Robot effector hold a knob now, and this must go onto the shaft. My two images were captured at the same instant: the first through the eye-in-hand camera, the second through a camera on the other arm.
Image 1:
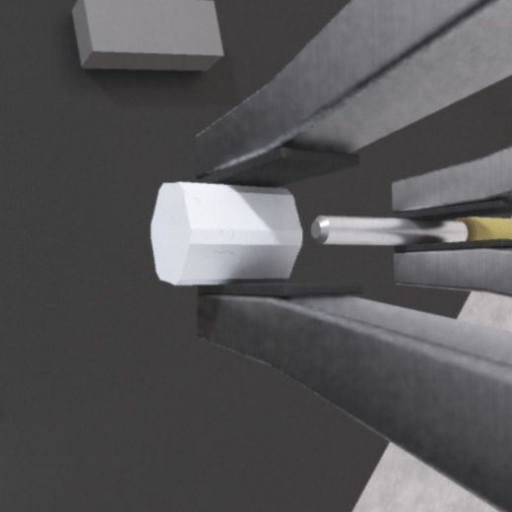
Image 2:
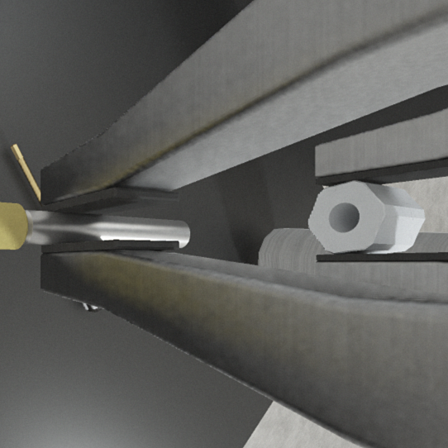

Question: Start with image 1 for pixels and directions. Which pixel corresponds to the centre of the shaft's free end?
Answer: [315, 229]
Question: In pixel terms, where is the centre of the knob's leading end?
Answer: [275, 235]
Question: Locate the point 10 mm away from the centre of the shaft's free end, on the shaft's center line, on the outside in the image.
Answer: [281, 228]
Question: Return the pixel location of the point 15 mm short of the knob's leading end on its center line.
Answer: [203, 233]
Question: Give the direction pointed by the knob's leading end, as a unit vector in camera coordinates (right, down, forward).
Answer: [0.91, 0.00, 0.41]
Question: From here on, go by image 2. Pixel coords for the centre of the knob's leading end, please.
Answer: [343, 217]
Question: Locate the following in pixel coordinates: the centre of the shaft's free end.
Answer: [183, 234]
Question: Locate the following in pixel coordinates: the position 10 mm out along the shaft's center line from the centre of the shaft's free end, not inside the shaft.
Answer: [208, 235]
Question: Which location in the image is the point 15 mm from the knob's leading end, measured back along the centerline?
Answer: [373, 220]
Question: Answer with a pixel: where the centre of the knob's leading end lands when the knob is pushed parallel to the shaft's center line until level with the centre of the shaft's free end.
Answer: [276, 211]
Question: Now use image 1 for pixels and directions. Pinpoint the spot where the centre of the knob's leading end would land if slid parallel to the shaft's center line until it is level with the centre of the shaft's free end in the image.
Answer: [391, 237]
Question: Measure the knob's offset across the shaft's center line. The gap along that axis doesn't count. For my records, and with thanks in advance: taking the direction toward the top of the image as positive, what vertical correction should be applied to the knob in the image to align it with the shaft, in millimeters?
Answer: +1.4 mm
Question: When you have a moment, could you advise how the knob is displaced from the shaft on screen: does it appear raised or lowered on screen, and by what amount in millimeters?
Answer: Lowered, 1.4 mm
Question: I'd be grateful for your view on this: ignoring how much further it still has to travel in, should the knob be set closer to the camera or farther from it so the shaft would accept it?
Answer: farther
